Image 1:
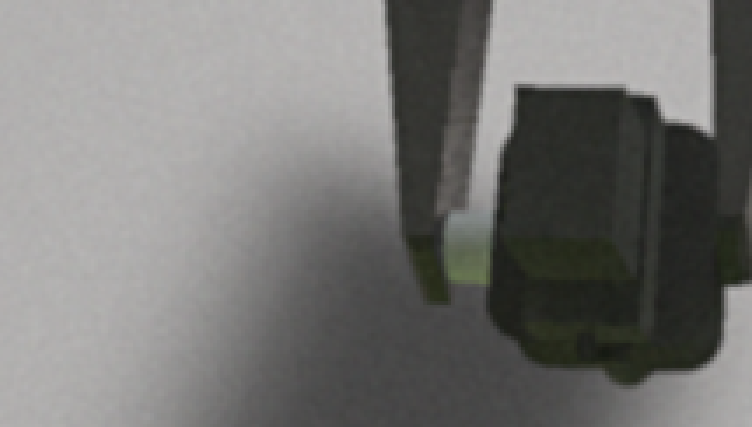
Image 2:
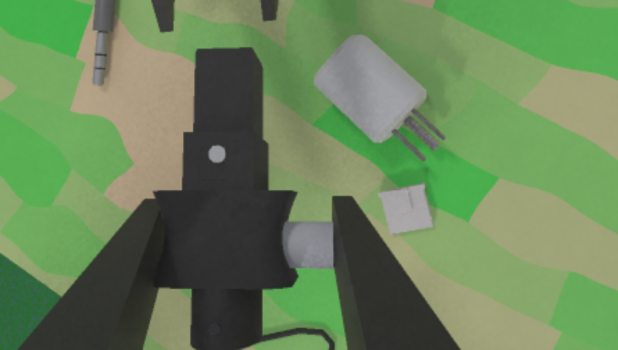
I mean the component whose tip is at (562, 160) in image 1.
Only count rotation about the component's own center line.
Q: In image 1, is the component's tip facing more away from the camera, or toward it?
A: toward
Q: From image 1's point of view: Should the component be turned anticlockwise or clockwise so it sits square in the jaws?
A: anticlockwise
